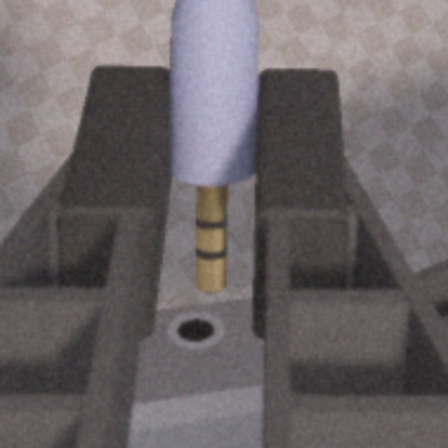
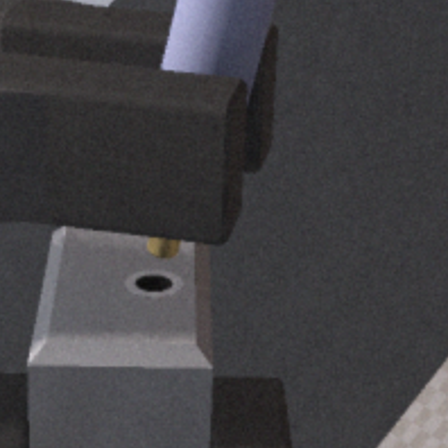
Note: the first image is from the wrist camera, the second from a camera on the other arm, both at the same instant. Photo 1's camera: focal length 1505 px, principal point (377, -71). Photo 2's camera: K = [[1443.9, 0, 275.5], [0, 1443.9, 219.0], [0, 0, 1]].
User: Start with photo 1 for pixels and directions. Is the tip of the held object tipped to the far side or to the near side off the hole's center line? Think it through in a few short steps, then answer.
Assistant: Tip at (210, 289)
30 mm back along its center line: (214, 28)
If it were straight, that would be at (214, 49)
The difference has a component of 26.0 px to the far side
At about 4.26 px/mm, that's 26.0 / 4.26 = 6.1 mm
Its back end leans asin(6.1 / 30) = 12° that way, so its tip points to the near side
=> Near side
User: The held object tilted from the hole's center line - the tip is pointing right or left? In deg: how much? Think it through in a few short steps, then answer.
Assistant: Tip at (210, 289)
30 mm back along its center line: (214, 28)
If it were straight, that would be at (214, 49)
The difference has a component of 0.8 px right
At about 9.49 px/mm, that's 0.8 / 9.49 = 0.1 mm
Its back end leans asin(0.1 / 30) = 0° that way
=> 0°
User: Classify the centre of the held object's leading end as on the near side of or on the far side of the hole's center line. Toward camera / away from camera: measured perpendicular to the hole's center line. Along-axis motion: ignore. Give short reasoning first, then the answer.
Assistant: Photo 1: tip at (210, 289), hole at (195, 330)
Photo 2: tip at (161, 253), hole at (153, 283)
Let g be the gap along the axis, d the offset away from photo 1's camera, and s the offset to the right in photo 1
s ≈ 1.6 mm
In photo 1 it looks 4.4 mm out along the axis: 0.79 g + 0.61 d = 4.4
In photo 2 it looks 0.8 mm across the axis (right is positive): 0.98 d - 0.19 s = 0.8
Solving: g = 4.7 mm, d = 1.1 mm
=> Far side
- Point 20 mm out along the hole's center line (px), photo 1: (197, 176)
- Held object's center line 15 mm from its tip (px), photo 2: (192, 131)
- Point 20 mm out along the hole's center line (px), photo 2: (157, 116)
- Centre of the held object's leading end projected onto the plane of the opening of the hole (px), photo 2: (160, 291)
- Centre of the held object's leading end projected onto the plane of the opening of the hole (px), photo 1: (210, 323)
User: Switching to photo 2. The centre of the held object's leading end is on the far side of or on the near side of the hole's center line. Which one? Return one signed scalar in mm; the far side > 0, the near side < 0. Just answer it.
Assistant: -1.8
